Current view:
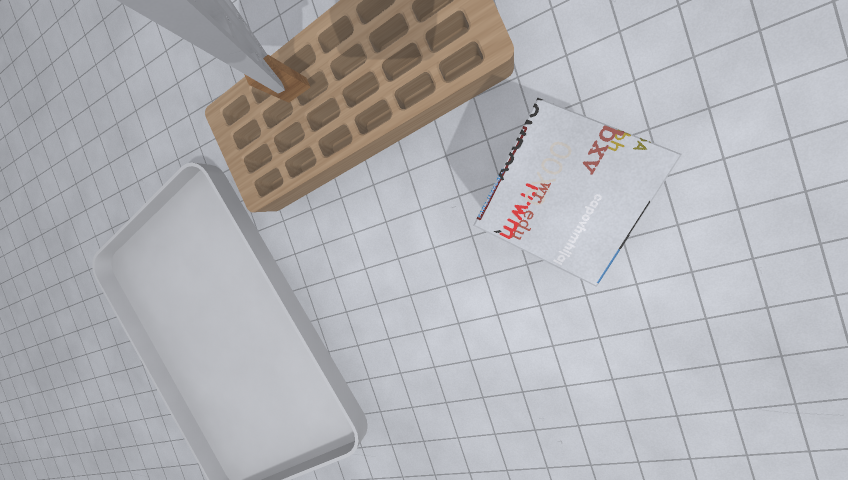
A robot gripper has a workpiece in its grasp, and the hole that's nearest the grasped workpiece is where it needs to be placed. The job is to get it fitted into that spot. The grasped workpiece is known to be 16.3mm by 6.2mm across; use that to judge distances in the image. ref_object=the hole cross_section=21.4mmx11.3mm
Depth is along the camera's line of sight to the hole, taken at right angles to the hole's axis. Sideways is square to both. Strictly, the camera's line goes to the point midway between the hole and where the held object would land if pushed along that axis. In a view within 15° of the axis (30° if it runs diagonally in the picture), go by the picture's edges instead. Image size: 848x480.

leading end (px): (297, 90)
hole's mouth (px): (310, 87)
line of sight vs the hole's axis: 39°
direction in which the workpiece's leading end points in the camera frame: [0.28, -0.12, 0.95]
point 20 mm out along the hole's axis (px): (285, 74)
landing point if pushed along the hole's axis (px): (306, 95)

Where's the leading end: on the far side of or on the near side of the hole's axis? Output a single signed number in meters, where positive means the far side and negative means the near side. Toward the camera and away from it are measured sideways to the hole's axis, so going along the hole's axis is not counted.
0.000

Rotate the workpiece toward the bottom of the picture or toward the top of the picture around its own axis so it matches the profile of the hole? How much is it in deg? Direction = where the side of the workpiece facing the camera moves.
0°

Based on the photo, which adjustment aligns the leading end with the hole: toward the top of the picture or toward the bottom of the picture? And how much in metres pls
up, 0.004 m

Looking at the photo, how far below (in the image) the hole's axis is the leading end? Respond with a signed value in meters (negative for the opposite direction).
+0.004
